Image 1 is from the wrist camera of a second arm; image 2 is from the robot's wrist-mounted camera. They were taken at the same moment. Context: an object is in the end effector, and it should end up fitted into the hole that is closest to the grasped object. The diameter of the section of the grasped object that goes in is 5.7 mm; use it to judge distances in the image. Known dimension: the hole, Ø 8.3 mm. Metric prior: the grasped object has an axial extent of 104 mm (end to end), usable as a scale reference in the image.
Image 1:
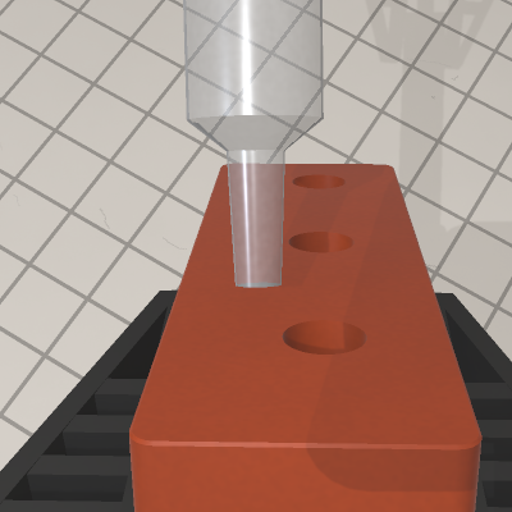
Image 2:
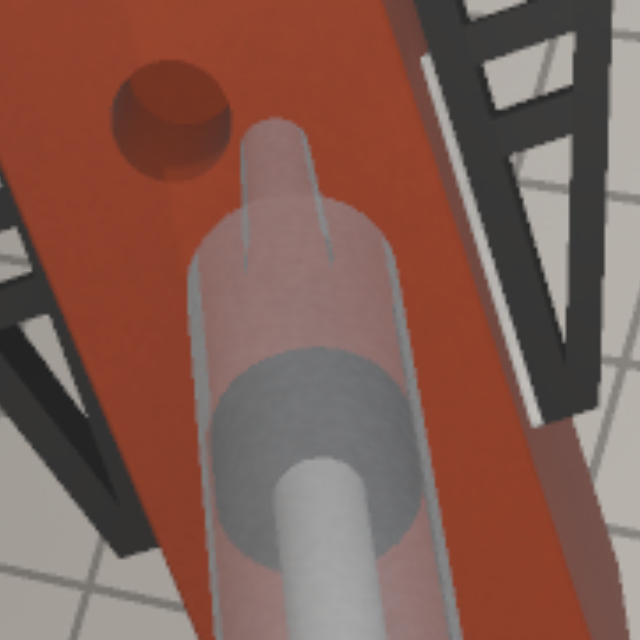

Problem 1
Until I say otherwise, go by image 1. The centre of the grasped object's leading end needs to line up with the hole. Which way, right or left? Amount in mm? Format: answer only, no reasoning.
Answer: Right, 6.6 mm
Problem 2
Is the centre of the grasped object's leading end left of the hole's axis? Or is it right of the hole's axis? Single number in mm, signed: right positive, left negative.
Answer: -6.6
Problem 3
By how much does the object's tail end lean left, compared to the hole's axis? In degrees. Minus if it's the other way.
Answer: 1
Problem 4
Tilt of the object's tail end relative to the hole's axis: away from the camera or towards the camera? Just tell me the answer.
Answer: Away
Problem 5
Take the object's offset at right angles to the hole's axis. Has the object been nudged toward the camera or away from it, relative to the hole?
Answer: Away from it
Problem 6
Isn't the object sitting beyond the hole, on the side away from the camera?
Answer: Yes
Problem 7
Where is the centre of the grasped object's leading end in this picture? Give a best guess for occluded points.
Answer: [258, 284]
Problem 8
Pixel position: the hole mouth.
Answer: [324, 336]
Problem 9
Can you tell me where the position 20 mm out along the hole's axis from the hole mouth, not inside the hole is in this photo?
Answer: [328, 134]
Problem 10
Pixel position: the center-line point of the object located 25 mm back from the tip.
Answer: [253, 25]
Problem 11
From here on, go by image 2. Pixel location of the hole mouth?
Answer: [171, 121]
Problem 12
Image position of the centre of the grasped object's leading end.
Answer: [274, 149]
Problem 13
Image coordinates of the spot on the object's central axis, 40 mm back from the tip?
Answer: [323, 526]
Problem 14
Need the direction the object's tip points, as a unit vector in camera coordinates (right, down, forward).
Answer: [-0.06, -0.74, 0.67]
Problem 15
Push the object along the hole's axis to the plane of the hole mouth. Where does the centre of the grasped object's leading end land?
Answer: [276, 130]
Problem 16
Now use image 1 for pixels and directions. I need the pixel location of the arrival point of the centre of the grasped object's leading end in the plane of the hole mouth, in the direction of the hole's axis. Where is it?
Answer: [258, 324]
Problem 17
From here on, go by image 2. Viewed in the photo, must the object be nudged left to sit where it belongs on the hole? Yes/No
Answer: Yes
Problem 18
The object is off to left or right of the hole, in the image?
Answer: Right
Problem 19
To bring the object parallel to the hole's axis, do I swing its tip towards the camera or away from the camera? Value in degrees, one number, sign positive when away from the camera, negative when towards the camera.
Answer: 12
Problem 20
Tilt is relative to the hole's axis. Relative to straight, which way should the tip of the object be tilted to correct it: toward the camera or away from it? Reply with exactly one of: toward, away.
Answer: away
